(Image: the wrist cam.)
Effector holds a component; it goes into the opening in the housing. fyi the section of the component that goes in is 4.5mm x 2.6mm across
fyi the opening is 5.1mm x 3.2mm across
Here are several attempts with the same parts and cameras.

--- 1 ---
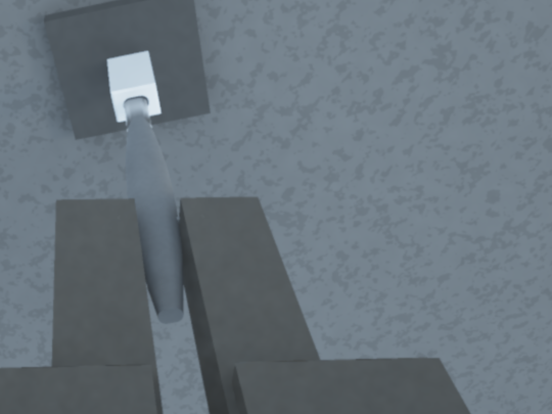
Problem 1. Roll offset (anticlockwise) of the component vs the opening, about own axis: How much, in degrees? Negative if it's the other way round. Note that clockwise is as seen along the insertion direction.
0
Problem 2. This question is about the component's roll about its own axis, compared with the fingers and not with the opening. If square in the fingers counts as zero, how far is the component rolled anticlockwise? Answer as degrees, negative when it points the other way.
12
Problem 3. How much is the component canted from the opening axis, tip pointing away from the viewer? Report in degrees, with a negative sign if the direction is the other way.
0
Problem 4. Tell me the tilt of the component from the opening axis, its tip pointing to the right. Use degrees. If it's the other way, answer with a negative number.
0
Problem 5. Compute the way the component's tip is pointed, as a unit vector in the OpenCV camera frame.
[-0.04, -0.53, 0.85]

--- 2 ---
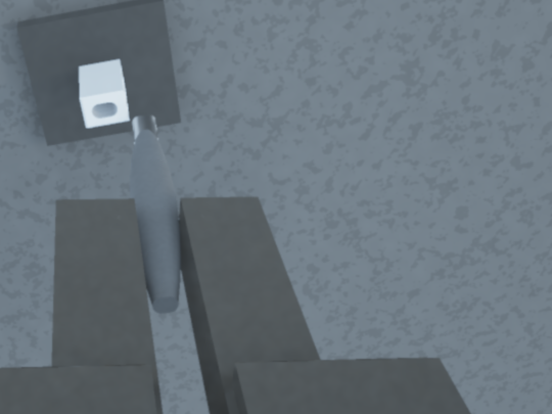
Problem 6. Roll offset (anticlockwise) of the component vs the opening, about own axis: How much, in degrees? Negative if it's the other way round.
-1
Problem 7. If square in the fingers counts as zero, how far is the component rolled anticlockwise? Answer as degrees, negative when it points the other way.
10
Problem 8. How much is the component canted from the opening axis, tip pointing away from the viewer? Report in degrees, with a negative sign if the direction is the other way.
5
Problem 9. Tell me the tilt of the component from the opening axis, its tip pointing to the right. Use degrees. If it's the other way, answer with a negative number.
1
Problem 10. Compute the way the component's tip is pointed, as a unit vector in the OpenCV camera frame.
[0.00, -0.45, 0.89]

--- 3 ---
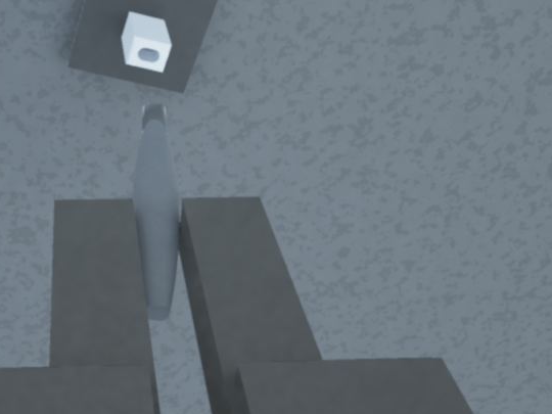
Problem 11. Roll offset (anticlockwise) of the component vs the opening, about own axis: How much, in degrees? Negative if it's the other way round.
11
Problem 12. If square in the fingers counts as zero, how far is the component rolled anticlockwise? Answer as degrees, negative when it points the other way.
-3
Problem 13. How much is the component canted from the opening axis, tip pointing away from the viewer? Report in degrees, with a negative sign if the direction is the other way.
3
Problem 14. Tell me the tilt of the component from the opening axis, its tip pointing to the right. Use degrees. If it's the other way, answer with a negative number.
5
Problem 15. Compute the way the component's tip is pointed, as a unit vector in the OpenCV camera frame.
[0.05, -0.51, 0.86]

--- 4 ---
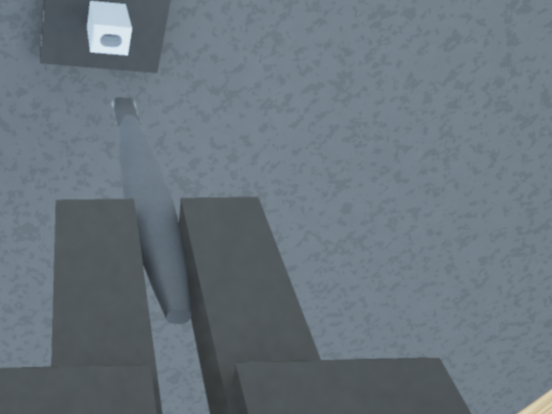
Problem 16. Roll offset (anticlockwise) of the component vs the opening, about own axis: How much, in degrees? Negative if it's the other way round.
-1
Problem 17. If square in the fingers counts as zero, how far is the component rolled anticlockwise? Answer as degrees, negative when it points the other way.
-8
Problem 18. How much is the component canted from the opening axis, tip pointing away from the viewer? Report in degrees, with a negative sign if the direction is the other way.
-1
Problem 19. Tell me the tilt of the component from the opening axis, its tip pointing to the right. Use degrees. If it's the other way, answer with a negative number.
-2
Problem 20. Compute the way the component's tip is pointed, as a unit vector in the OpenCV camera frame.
[-0.10, -0.54, 0.84]

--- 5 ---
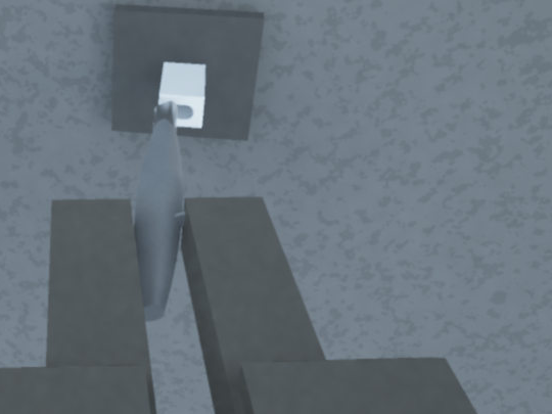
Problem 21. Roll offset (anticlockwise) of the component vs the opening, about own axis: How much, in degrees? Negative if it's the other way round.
28
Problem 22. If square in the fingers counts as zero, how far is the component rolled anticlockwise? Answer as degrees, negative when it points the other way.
28
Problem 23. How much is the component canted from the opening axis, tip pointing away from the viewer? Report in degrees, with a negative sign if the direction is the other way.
1
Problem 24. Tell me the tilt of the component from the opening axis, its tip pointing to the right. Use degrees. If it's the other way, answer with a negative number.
-1
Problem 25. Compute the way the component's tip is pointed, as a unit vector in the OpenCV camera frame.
[0.11, -0.51, 0.85]

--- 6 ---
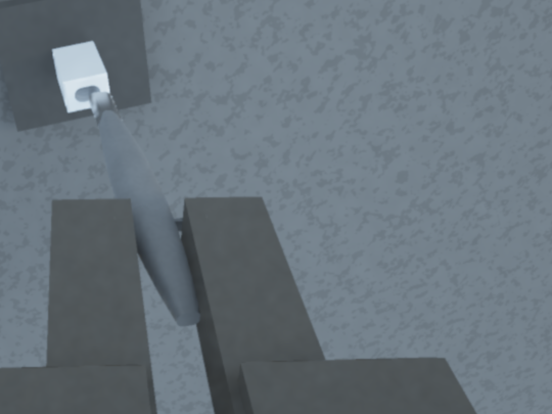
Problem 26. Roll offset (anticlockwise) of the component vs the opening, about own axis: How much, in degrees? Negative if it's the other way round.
-8
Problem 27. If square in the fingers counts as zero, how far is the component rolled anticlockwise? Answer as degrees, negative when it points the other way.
0
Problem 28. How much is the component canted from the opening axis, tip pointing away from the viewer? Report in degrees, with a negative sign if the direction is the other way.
-2
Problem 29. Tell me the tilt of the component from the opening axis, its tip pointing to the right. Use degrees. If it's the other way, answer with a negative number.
0
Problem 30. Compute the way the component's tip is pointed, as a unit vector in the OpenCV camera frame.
[-0.20, -0.56, 0.80]
